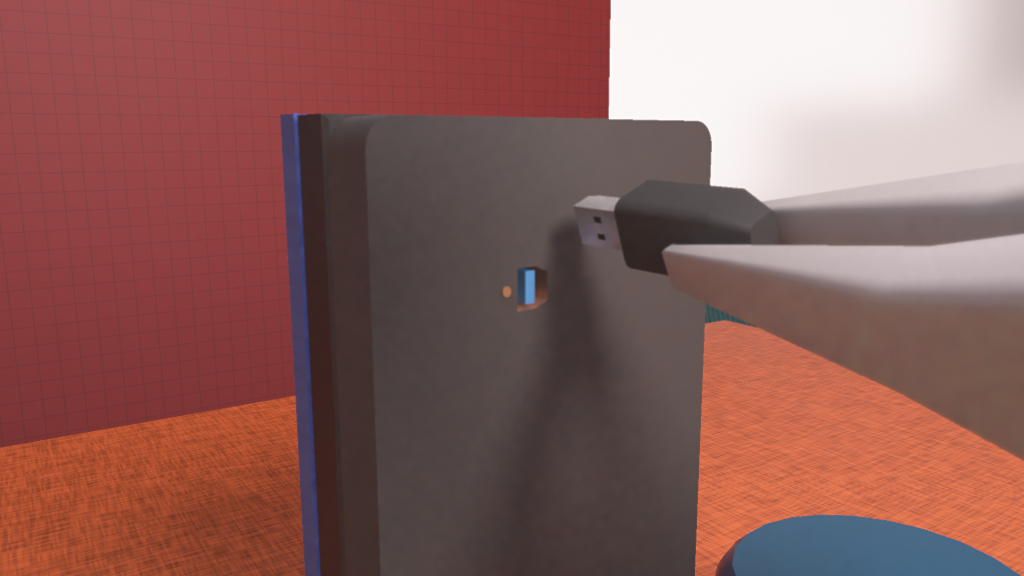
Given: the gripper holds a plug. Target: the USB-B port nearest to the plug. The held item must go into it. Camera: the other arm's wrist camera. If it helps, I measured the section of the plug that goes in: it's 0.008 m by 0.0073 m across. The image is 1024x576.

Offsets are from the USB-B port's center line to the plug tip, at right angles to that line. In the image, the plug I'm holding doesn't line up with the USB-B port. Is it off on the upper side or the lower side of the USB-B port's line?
upper
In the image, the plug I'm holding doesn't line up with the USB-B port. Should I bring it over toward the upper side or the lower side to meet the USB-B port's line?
lower
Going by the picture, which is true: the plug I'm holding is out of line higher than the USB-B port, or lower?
higher
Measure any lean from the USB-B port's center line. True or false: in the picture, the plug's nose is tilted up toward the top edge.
True
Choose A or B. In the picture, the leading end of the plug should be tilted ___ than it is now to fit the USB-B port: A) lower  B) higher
A
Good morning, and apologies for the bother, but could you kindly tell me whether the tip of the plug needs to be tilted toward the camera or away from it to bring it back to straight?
Away
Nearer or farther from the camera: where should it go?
nearer
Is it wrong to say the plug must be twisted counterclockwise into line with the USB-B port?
Yes
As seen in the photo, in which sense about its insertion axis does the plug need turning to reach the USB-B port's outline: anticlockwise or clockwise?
clockwise
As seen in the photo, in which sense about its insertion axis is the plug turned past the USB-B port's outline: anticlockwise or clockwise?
anticlockwise
